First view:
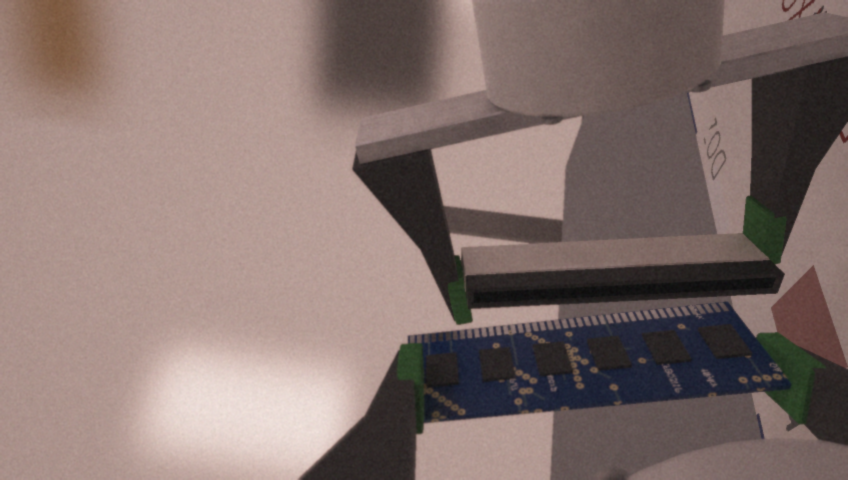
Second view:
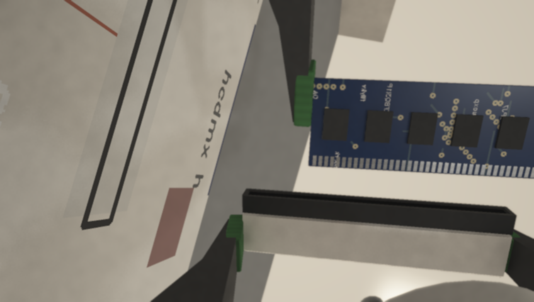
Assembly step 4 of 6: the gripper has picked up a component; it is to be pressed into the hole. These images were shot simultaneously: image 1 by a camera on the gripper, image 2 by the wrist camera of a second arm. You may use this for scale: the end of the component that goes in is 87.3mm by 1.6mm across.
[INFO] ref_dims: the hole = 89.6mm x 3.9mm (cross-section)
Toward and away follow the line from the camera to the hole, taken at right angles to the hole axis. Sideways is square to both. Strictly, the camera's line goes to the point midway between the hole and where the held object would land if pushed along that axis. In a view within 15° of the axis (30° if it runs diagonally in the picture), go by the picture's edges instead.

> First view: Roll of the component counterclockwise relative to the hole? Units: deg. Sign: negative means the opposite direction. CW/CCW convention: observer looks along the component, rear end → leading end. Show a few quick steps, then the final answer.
Across its leading end, its midline runs from [415, 336] to [719, 304]
Matched to the hole, that would run from [414, 325] to [716, 315]
So it's rolled about 6° counterclockwise
Answer: 6
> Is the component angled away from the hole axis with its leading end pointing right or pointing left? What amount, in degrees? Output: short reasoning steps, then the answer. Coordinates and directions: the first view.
Leading end at [564, 320]
30 mm back along its center line: [593, 405]
If it were straight, that would be at [597, 405]
The difference has a component of 3.5 px left
At about 4.42 px/mm, that's 3.5 / 4.42 = 0.8 mm
Its rear end leans asin(0.8 / 30) = 2° that way, so its leading end points right
Answer: 2° right
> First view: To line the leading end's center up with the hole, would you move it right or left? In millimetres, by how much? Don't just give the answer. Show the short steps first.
Leading end at [564, 320], hole at [624, 291]
Gap along the axis ≈ 12.3 mm
Pushed straight in, it lands at [553, 293]
Its miss has a component of 65.1 px left
Scale that way ≈ 3.47 px/mm
Offset = 65.1 / 3.47 = 18.8 mm
Answer: 18.8 mm right
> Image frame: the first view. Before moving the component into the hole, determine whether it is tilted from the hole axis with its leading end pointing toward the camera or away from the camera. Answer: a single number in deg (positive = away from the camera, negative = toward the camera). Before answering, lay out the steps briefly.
If it were straight, the component would be seen about 43° from end-on
It's seen about 42° from end-on
Its rear end leans 43 - 42 = 1° toward the camera, so its leading end points away from the camera
Answer: 1
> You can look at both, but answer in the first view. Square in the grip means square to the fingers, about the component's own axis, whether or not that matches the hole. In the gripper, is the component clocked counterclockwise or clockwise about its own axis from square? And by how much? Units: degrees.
6° counterclockwise
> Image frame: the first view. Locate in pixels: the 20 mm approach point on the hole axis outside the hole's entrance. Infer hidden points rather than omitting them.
[651, 336]
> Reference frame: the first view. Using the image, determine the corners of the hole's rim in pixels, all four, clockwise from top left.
[474, 293], [777, 278], [773, 289], [474, 304]
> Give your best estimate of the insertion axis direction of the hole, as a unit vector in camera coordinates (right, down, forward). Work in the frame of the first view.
[-0.03, -0.52, 0.85]
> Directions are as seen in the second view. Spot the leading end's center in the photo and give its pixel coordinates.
[436, 172]
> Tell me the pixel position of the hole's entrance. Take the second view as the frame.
[369, 200]
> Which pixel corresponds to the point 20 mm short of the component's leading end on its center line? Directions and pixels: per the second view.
[447, 114]
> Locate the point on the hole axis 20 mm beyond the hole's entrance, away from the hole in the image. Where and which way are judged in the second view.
[374, 147]
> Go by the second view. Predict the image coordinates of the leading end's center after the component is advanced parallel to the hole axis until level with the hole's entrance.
[432, 205]
